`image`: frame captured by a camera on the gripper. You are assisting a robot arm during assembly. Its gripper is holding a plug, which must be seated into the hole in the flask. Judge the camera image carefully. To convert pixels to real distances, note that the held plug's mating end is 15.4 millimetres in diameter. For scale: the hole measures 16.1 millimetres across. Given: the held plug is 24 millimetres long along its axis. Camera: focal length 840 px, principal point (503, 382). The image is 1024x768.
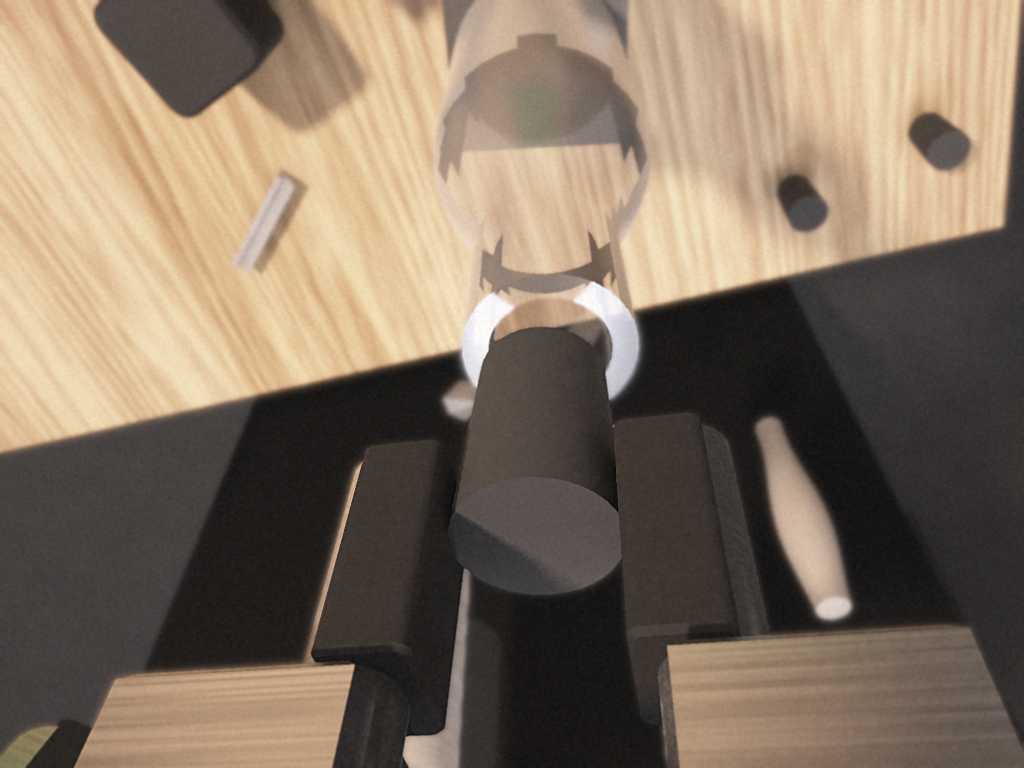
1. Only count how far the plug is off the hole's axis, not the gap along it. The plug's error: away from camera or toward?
Toward the camera.
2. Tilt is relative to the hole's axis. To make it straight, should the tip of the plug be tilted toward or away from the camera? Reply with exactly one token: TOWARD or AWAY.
AWAY
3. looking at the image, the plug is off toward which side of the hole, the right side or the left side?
the left side
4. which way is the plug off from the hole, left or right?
left
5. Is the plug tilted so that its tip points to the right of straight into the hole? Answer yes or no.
yes
